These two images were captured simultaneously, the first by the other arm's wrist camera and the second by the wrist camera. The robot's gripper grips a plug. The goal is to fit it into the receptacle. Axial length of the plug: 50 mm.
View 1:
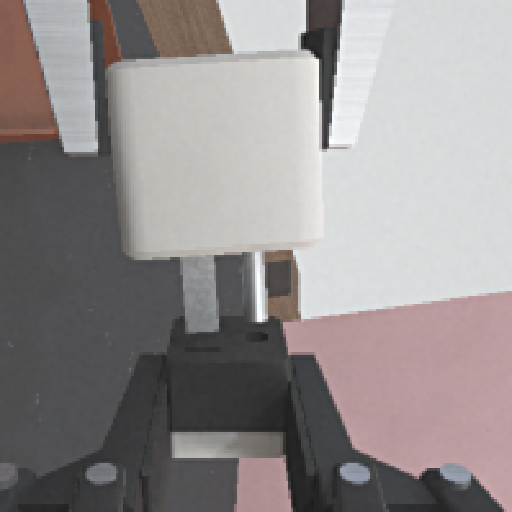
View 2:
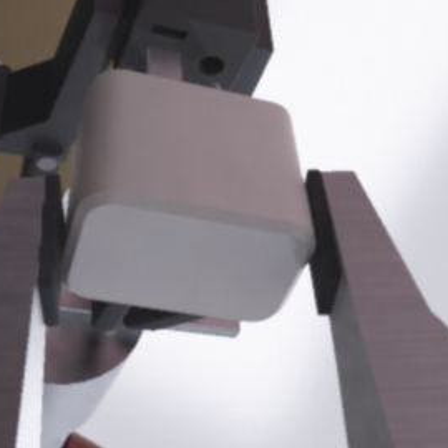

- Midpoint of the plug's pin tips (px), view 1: (227, 323)
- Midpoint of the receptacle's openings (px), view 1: (227, 336)
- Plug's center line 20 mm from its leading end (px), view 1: (220, 226)
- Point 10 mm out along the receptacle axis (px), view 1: (227, 293)
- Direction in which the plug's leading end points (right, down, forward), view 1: [0.07, 0.97, 0.25]
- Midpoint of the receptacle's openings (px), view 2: (184, 59)
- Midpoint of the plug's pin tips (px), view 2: (180, 82)
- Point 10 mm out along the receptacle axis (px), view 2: (185, 96)
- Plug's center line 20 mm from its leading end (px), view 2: (183, 146)
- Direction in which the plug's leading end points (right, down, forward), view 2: [-0.05, -0.63, 0.78]
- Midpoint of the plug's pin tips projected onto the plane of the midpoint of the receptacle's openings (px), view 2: (180, 67)
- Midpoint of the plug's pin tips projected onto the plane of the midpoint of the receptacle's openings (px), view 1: (227, 341)
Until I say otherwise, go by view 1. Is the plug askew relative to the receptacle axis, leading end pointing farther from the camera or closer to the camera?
Closer
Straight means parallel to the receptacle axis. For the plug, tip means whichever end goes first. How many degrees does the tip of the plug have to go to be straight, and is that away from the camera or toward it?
10°, away from the camera
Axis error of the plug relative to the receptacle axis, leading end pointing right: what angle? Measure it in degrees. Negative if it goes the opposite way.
4
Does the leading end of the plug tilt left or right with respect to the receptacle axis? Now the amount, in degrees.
4° right
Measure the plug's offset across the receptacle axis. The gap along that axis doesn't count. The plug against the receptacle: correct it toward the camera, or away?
away
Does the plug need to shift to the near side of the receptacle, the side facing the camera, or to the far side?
far
